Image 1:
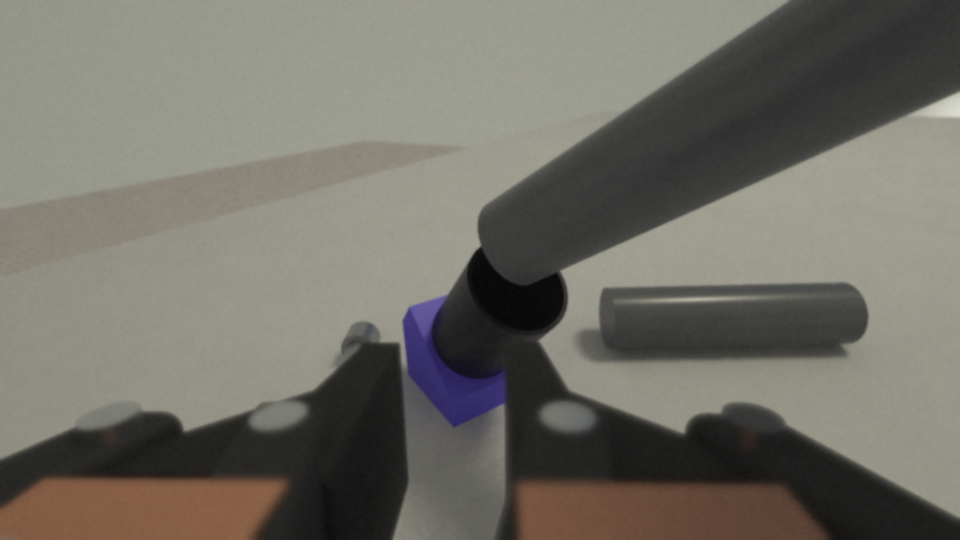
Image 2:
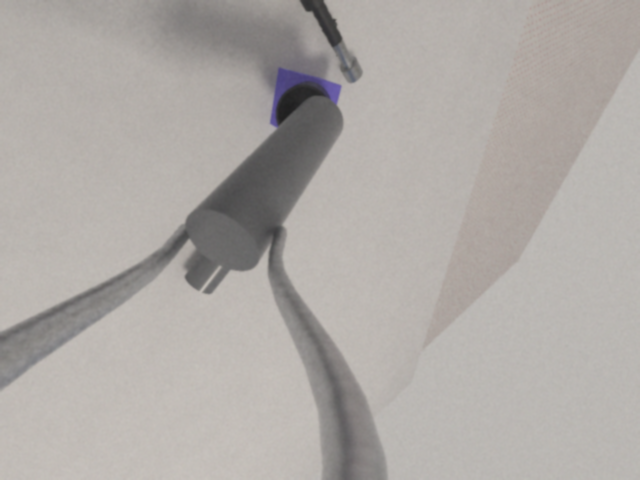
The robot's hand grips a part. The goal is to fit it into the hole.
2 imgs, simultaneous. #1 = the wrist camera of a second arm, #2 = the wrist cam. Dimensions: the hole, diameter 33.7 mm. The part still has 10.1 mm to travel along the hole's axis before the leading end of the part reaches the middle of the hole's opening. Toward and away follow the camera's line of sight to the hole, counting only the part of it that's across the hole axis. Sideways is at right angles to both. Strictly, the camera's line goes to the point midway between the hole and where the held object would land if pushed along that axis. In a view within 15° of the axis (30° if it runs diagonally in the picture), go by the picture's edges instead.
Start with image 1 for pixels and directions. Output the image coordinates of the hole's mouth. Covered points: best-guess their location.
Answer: (519, 284)
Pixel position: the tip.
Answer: (512, 241)
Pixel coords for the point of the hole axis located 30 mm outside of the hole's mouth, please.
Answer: (561, 234)
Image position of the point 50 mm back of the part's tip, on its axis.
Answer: (651, 164)
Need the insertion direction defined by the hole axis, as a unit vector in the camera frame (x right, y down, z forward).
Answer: [-0.34, 0.50, 0.80]
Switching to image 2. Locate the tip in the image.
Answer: (320, 121)
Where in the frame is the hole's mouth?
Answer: (303, 116)
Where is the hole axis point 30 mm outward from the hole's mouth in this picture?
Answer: (299, 124)
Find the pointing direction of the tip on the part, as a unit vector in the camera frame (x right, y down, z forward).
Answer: [0.31, -0.66, 0.68]
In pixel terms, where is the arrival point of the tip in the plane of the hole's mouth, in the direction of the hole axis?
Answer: (320, 118)
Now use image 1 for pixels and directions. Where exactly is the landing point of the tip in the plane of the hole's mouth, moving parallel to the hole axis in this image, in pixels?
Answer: (500, 257)
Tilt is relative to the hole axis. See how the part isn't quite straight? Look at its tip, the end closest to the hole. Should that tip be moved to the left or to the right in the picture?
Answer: Right
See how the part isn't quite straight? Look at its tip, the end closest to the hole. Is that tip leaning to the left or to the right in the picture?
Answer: Left
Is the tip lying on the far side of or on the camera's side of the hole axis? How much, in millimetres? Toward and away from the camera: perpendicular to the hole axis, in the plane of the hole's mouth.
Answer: far side, 4 mm
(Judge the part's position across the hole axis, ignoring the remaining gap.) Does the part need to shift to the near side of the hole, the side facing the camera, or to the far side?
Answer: near
